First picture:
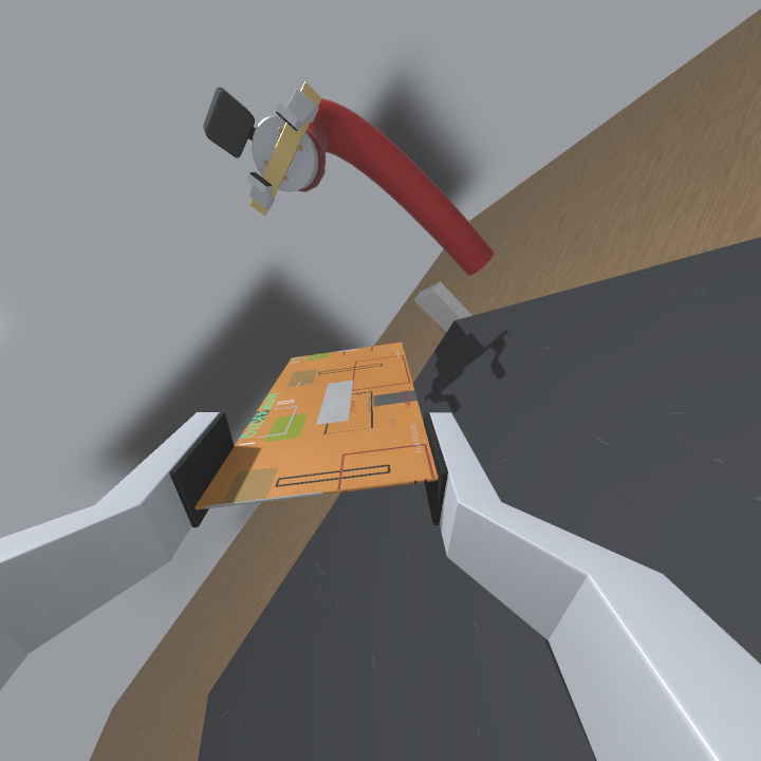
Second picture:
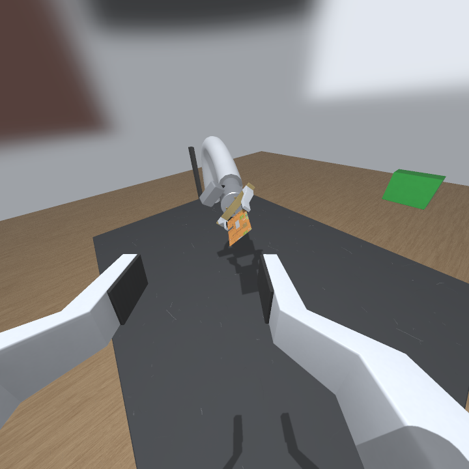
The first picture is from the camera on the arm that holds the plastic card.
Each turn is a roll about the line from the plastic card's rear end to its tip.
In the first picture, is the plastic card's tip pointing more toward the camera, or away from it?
Away
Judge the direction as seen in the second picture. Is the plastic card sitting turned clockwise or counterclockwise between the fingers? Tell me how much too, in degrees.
Clockwise, 9 degrees
